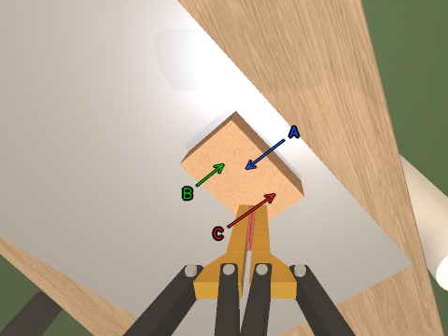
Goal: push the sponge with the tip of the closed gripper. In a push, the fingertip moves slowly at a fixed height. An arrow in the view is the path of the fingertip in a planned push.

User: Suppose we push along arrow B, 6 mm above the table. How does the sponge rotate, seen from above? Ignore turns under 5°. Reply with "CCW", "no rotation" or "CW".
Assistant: CW
